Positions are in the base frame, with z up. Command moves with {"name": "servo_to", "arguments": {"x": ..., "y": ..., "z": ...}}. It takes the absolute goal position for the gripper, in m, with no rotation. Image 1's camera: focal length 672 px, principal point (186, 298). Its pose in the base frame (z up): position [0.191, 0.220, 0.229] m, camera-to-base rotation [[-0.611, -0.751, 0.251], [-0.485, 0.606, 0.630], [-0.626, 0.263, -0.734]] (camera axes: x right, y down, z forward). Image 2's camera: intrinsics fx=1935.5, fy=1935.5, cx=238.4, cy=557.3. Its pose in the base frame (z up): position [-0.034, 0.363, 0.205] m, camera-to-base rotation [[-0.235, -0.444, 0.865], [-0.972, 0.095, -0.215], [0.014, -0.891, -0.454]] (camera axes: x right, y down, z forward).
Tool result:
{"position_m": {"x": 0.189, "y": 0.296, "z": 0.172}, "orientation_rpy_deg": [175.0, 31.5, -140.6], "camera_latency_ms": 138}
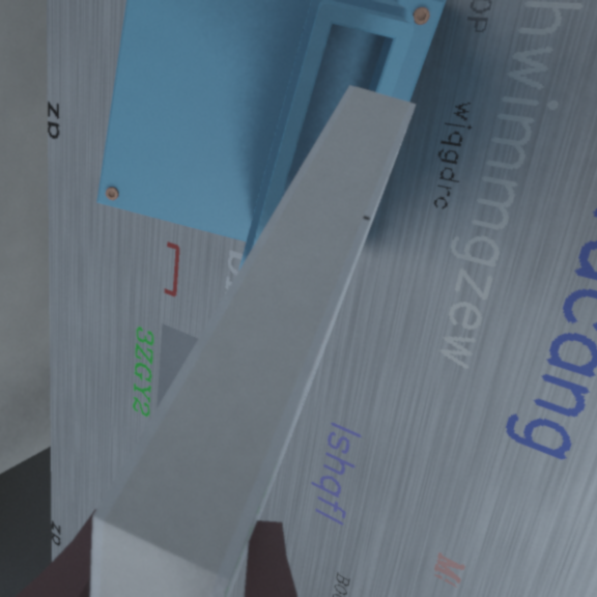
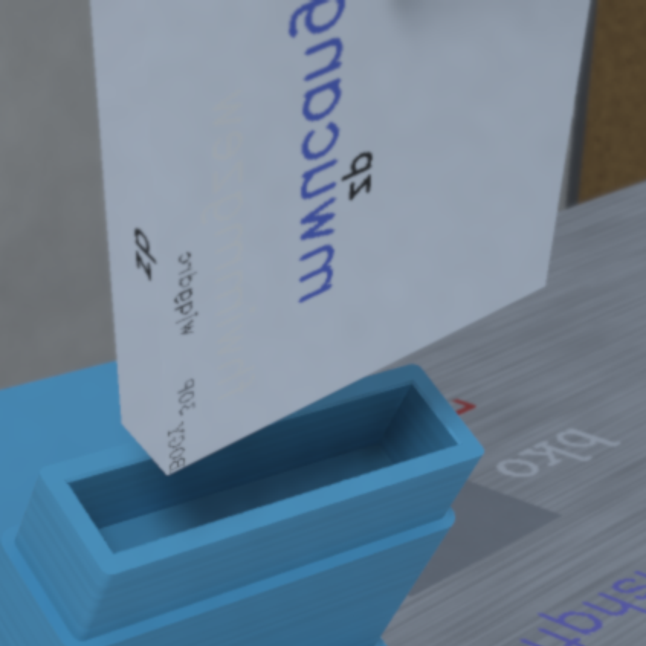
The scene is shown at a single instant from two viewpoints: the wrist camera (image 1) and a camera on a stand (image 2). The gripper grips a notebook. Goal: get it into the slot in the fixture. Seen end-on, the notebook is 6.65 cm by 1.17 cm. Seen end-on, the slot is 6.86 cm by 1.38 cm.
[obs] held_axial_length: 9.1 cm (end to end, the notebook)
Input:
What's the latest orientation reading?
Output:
[175.0, 31.5, -140.6]

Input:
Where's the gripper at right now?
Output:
{"x": 0.189, "y": 0.296, "z": 0.172}
